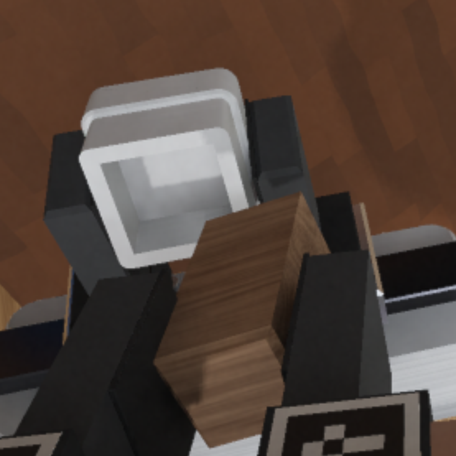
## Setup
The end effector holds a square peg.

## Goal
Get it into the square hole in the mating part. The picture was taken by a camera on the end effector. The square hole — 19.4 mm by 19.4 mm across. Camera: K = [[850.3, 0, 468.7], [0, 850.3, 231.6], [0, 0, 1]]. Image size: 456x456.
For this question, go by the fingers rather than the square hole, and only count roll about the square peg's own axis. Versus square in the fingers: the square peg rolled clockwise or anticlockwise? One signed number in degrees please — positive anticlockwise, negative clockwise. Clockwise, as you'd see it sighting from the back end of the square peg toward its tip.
+12
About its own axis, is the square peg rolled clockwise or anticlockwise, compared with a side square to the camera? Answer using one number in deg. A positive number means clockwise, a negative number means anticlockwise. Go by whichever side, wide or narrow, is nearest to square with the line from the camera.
-36
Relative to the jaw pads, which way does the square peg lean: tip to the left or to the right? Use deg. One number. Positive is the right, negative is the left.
0
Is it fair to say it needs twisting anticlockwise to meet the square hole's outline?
No
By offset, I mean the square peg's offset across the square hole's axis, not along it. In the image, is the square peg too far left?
No
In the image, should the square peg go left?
Yes
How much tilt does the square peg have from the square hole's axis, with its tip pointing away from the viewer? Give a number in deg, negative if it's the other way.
+1
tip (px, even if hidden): [275, 243]
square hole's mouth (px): [172, 200]
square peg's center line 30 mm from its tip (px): [247, 354]
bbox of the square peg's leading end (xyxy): [216, 195, 332, 289]
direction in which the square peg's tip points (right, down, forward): [-0.06, -0.52, 0.85]
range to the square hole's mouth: 16.3 cm
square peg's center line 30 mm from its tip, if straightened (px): [282, 357]
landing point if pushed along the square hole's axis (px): [272, 203]
